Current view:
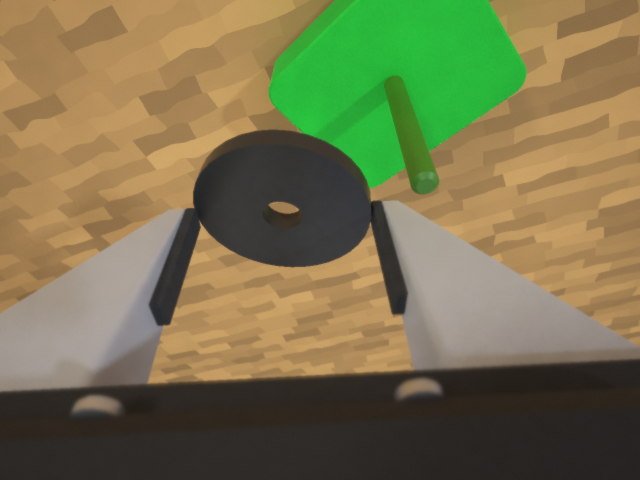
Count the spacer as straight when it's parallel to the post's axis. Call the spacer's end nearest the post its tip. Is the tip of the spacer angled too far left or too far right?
Too far right
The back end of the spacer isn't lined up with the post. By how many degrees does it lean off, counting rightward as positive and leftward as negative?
-4.4°
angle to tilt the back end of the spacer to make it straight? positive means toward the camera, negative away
+6.0°
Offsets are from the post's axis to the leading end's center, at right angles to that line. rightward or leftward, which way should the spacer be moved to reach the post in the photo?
rightward
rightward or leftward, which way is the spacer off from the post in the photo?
leftward
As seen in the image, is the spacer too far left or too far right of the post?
Too far left
